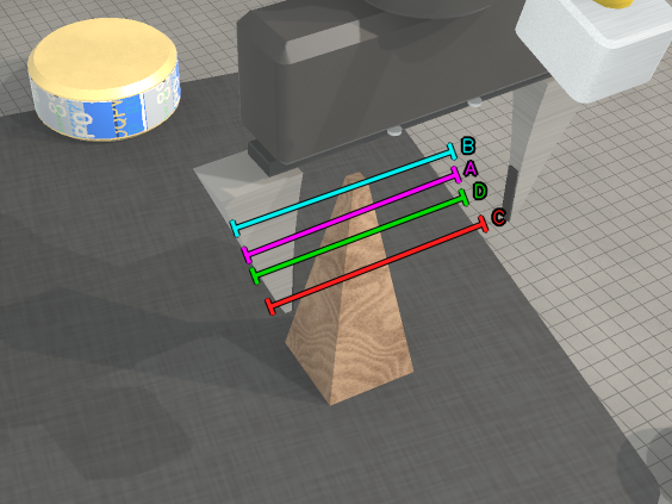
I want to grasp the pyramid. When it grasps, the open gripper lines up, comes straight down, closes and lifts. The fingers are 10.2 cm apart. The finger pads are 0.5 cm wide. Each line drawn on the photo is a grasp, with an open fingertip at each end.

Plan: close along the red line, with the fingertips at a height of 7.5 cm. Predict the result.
The fingers miss it, and close on air.
